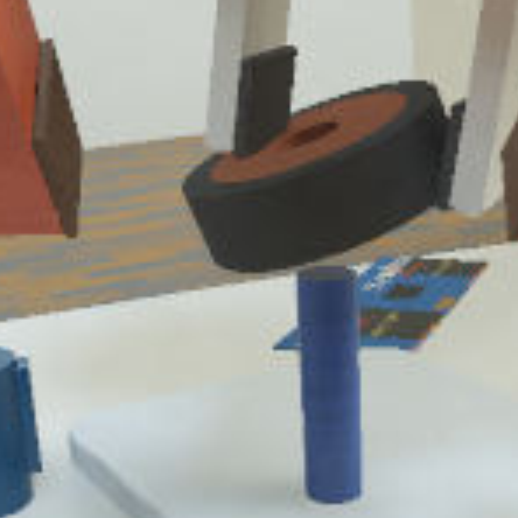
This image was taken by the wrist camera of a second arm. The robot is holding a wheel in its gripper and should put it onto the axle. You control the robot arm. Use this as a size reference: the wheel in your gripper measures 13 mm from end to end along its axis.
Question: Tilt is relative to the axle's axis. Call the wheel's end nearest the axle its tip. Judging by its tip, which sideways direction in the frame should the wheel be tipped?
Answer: Left
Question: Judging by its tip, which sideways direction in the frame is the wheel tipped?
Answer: Right
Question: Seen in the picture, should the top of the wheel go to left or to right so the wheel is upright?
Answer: right
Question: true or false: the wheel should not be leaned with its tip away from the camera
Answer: true
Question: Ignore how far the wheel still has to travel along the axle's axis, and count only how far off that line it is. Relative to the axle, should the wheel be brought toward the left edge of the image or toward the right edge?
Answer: It should be brought toward the left edge.
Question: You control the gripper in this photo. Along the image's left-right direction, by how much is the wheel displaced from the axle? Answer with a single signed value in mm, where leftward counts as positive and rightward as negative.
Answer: -2.5 mm
